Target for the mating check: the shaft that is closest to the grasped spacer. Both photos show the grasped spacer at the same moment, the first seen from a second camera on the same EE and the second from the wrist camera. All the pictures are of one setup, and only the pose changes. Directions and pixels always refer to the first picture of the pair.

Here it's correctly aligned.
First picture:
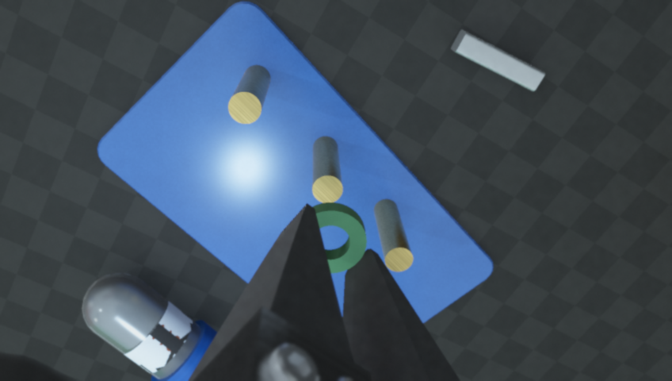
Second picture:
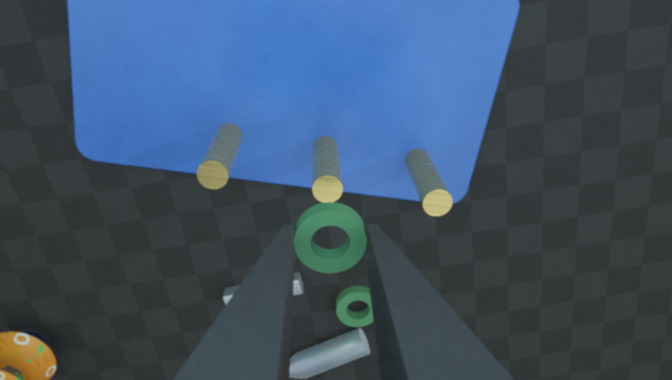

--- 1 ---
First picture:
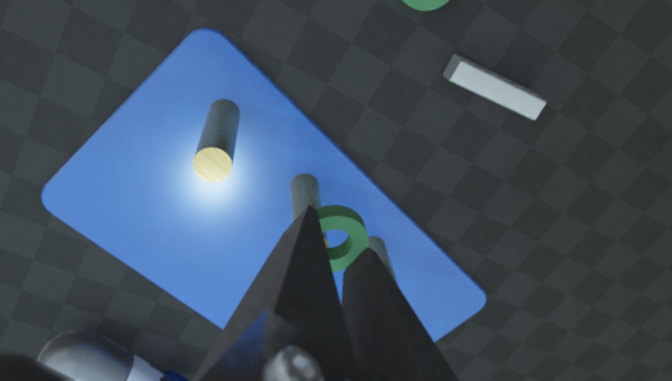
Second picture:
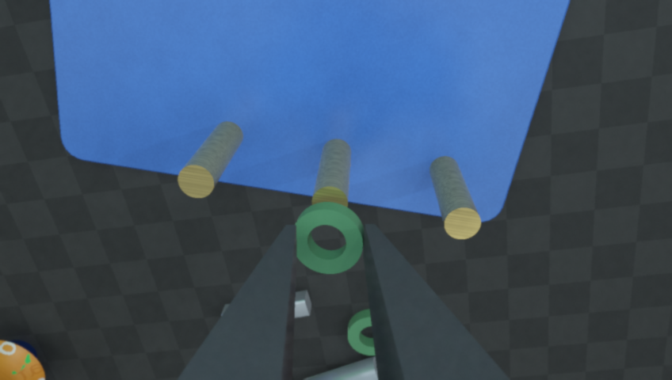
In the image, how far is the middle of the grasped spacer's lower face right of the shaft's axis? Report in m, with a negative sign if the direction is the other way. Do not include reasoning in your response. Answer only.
0.0056
